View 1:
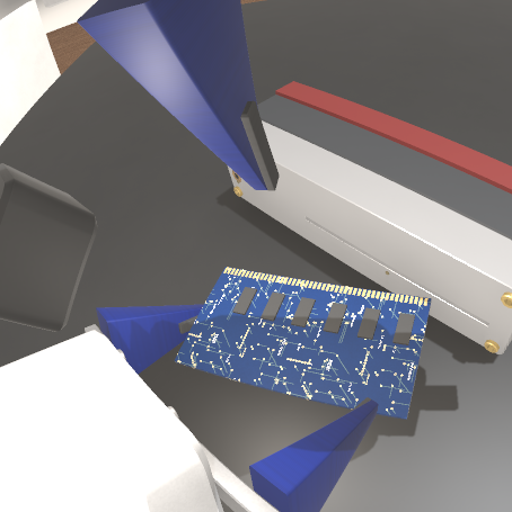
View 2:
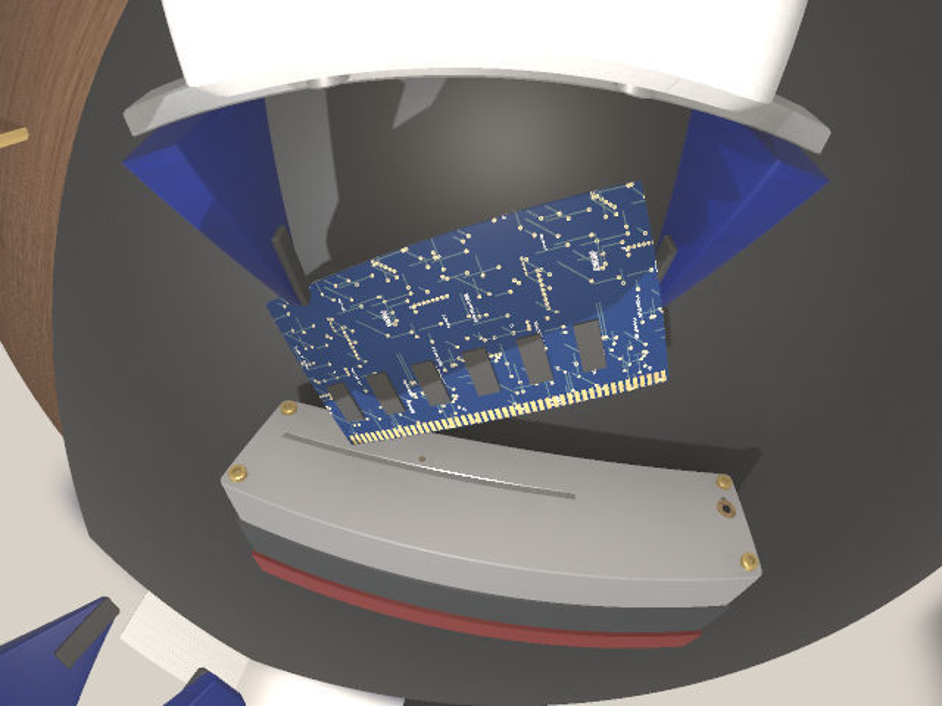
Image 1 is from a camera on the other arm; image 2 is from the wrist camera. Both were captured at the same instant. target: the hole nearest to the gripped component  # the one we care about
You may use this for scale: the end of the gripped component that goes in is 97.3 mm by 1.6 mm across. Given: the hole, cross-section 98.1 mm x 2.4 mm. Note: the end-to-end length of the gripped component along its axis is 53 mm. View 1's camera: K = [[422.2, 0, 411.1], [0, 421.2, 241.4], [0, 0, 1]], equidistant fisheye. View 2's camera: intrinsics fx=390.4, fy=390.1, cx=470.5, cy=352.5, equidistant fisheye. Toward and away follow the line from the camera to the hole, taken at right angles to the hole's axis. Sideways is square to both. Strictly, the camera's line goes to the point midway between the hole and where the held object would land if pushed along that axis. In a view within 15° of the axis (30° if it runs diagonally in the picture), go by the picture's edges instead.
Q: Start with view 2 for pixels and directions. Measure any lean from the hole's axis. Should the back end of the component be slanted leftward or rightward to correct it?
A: It should be slanted rightward.
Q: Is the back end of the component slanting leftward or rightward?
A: It slants leftward.
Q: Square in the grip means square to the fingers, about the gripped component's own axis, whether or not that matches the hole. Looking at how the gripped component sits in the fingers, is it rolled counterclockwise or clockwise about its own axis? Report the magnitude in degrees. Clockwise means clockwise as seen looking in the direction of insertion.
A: clockwise, 6°
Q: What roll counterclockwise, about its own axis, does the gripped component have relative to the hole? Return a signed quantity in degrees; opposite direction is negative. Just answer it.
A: 4
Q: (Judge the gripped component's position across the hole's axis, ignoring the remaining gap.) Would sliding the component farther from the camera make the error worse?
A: Yes
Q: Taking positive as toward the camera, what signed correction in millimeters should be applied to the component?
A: +2.9 mm
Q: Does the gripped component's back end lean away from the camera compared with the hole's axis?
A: yes
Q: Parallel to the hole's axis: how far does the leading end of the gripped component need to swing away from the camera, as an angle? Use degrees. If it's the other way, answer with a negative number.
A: 2
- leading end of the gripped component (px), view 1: (319, 283)
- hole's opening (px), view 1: (387, 266)
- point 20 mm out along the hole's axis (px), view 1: (357, 297)
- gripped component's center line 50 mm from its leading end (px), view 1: (279, 385)
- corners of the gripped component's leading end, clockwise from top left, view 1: (230, 267), (425, 297), (425, 299), (231, 269)
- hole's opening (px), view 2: (418, 468)
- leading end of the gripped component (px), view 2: (496, 418)
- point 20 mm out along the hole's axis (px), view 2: (418, 421)
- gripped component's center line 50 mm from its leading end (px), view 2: (429, 251)
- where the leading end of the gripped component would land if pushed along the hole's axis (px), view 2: (487, 467)
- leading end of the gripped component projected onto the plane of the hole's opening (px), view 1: (351, 253)
